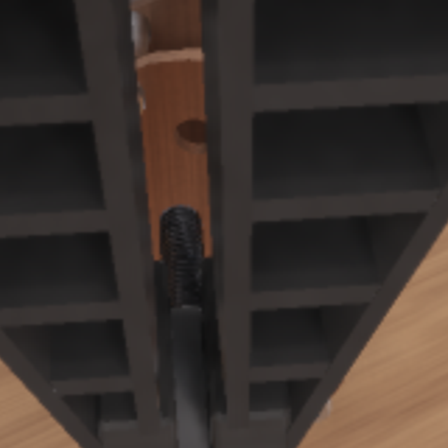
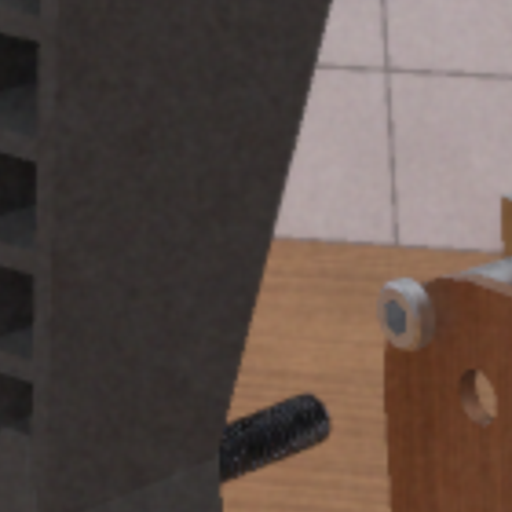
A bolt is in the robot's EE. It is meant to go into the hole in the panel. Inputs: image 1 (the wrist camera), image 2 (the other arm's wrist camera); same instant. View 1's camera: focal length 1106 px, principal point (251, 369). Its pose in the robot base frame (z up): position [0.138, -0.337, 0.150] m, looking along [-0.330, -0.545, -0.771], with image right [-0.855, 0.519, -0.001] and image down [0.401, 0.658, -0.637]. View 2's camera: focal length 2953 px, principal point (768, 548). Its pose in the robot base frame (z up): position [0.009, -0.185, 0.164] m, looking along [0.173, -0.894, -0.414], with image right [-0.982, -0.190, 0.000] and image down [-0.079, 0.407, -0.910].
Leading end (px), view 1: (180, 220)
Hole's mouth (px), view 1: (195, 136)
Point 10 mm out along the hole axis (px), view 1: (187, 189)
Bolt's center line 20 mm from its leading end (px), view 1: (189, 351)
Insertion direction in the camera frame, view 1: [0.06, -0.77, 0.64]
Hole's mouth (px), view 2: (477, 397)
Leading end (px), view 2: (313, 417)
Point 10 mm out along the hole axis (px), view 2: (394, 424)
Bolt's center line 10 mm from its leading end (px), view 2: (232, 450)
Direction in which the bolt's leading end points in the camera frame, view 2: [0.60, -0.32, 0.73]
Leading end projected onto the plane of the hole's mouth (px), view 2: (477, 365)
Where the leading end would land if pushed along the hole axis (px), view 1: (195, 115)
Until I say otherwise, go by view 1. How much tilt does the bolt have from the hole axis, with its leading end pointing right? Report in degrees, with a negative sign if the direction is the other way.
-8
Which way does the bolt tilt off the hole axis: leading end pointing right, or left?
Left
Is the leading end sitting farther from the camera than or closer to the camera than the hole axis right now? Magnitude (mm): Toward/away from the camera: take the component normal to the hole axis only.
3.3 mm closer
